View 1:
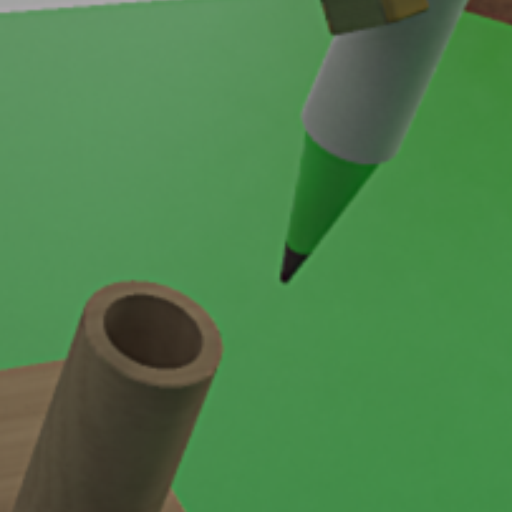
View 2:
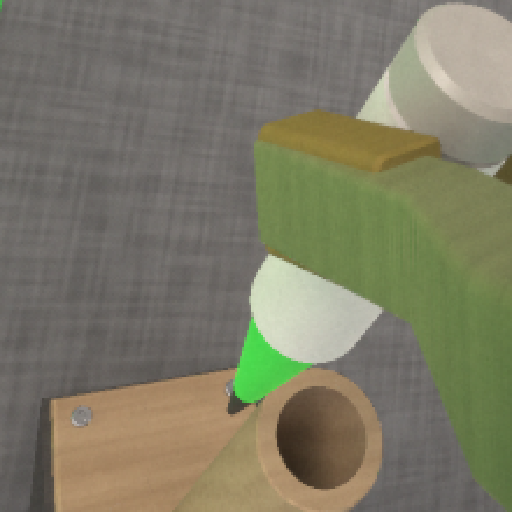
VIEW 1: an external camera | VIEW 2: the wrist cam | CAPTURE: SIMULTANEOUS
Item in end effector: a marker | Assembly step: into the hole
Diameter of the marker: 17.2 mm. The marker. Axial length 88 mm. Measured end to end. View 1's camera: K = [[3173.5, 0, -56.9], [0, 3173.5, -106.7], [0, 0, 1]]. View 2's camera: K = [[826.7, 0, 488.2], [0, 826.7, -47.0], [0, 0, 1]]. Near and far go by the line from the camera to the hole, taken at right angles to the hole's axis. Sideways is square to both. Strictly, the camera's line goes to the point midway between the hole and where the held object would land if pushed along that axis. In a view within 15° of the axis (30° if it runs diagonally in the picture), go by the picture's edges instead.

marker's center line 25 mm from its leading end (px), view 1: (331, 172)

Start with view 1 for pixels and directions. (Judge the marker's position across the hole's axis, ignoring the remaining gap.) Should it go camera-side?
Yes.
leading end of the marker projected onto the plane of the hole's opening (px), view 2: (207, 441)
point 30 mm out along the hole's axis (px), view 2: (397, 353)
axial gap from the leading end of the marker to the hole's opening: 11.6 mm
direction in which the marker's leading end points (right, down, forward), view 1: [-0.26, 0.79, 0.55]
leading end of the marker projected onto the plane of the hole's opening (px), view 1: (265, 327)

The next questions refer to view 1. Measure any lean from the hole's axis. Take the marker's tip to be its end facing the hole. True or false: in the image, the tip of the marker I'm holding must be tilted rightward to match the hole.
True
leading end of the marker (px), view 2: (232, 409)

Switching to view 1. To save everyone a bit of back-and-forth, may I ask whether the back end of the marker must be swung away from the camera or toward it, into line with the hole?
Toward

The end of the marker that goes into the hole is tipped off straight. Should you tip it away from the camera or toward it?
away
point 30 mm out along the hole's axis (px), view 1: (199, 206)

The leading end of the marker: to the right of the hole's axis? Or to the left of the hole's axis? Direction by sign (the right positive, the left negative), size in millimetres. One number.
17.7

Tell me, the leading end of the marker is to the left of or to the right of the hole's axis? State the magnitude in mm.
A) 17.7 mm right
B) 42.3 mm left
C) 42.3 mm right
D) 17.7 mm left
A
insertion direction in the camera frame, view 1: [-0.22, 0.78, 0.59]
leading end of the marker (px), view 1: (284, 280)
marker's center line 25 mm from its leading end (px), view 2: (286, 335)
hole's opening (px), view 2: (322, 435)
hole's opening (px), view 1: (153, 331)

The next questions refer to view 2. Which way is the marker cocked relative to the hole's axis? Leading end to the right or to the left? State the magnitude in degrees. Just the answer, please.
1° right

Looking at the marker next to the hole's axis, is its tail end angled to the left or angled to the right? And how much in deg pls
1° left
